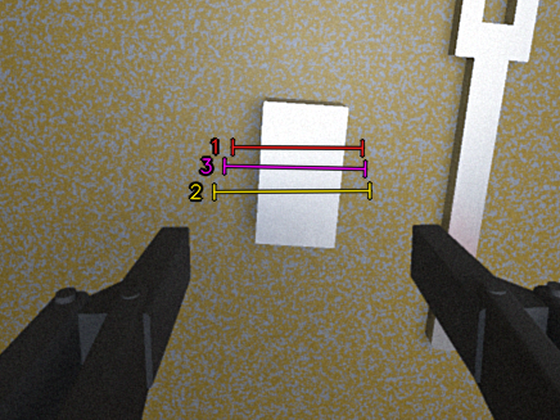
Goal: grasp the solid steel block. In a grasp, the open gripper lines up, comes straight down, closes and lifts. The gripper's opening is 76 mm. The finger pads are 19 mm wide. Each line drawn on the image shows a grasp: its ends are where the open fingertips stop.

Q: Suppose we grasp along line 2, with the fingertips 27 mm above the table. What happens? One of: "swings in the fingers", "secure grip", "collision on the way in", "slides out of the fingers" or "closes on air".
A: closes on air
